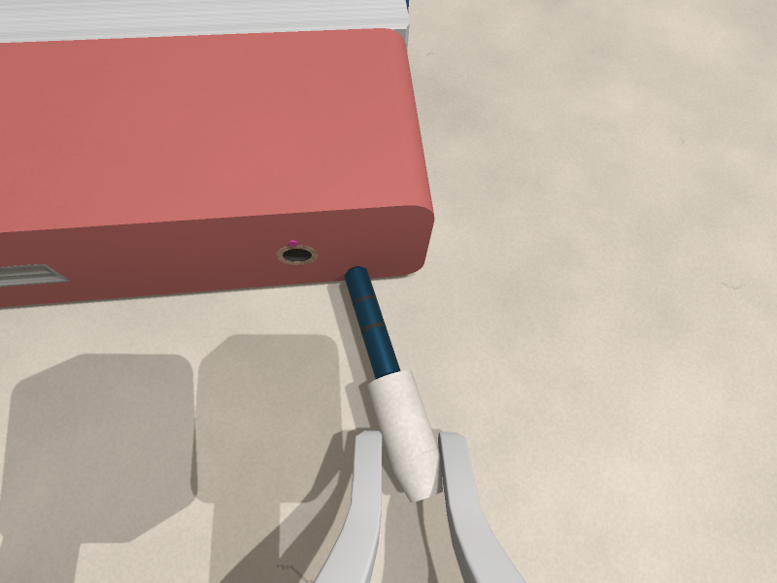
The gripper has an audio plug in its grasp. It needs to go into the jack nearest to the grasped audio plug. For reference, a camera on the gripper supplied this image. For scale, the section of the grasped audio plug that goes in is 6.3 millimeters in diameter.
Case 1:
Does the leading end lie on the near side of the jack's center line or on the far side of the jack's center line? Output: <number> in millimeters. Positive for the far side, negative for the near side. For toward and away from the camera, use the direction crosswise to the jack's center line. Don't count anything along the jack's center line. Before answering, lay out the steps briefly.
Leading end at (354, 270), jack at (297, 255)
Gap along the axis ≈ 1.4 mm
Pushed straight in, it lands at (354, 265)
Its miss has a component of 12.8 px to the far side
Scale that way ≈ 1.83 px/mm
Offset = 12.8 / 1.83 = 7.0 mm
Final answer: 7.0
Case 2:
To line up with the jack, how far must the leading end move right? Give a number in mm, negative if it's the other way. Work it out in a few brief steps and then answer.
Leading end at (354, 270), jack at (297, 255)
Gap along the axis ≈ 1.4 mm
Pushed straight in, it lands at (354, 265)
Its miss has a component of 56.5 px right
Scale that way ≈ 3.96 px/mm
Offset = 56.5 / 3.96 = 14.3 mm
Final answer: -14.3
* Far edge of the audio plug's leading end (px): (354, 274)
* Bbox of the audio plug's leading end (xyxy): [346, 266, 362, 274]
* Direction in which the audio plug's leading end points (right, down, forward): [-0.30, -0.88, 0.37]
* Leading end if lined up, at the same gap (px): (297, 260)
